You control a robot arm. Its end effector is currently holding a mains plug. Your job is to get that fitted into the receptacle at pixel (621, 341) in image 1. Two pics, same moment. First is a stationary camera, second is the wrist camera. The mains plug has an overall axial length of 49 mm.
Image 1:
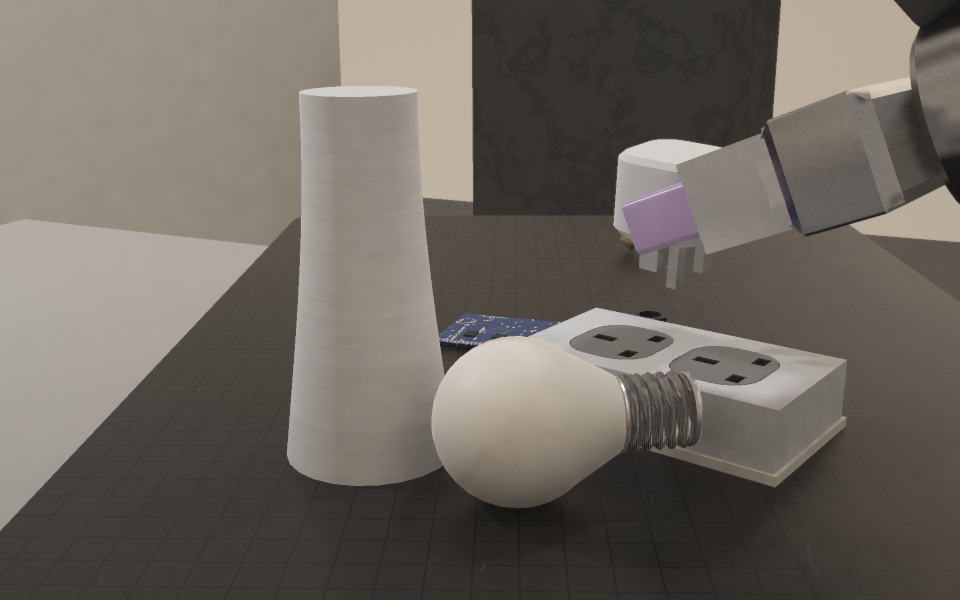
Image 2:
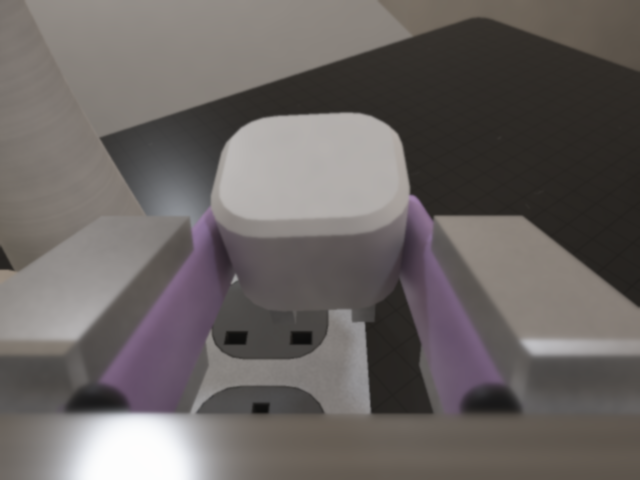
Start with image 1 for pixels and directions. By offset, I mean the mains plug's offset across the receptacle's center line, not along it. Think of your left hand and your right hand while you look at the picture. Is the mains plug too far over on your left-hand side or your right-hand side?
It's too far over on the right-hand side.
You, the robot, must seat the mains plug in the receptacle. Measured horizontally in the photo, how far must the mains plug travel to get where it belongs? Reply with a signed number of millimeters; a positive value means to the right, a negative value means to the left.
-16 mm
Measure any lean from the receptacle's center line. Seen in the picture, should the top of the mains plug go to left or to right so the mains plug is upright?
left
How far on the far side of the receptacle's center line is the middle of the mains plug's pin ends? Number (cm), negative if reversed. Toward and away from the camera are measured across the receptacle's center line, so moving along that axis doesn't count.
+1.2
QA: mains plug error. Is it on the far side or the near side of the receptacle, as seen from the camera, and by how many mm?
Far side, 12 mm
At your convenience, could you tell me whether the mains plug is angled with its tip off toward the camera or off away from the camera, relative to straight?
Away
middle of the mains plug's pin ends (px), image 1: (666, 273)
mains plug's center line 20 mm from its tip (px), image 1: (670, 225)
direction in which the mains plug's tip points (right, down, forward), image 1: [-0.02, 0.93, 0.36]
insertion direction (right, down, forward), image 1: [0.01, 0.96, 0.28]
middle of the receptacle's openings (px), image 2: (271, 314)
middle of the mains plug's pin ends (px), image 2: (324, 289)
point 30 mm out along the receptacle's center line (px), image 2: (261, 257)
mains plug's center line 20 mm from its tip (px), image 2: (319, 247)
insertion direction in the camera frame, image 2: [0.00, 0.70, 0.72]
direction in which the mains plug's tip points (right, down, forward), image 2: [0.05, 0.64, 0.77]
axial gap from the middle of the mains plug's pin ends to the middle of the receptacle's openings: 2.5 cm
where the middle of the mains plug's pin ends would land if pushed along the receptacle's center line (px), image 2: (324, 334)
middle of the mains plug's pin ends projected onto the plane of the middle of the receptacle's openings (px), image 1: (663, 333)
